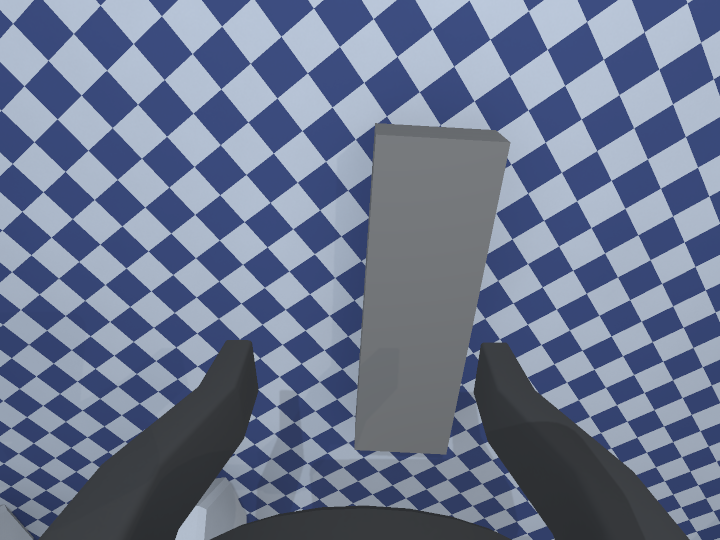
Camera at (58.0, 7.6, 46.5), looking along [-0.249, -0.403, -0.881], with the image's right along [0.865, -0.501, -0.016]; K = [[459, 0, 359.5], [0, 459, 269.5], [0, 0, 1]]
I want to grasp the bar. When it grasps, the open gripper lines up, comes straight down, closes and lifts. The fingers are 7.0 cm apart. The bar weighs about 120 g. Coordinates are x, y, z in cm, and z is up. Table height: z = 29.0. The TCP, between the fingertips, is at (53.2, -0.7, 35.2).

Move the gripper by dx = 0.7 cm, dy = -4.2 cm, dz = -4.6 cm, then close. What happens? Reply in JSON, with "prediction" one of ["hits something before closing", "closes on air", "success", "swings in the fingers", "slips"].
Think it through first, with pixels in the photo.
Open fingertips: (347, 356) and (507, 358)
Their height above the table: 1.6 cm
Way in: clear.
The fingers overlap it by 0.4 cm from their tips.
Width at the pads: 4.4 cm
Once gripped, the pads press on it head-on.
Weight: about 120 g
Center of mass: (415, 311), 2.1 cm horizontally from the middle of where it's gripped
The pads can hold that.
Answer: {"prediction": "success"}

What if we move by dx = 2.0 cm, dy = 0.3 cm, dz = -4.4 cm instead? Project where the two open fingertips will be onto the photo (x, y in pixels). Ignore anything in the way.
(318, 268) and (499, 269)

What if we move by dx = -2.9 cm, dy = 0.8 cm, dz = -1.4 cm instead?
(184, 357) and (382, 359)

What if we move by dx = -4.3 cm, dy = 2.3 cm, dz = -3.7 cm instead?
(153, 307) and (332, 308)

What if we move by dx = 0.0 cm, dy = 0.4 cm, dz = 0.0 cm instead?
(248, 358) and (472, 360)
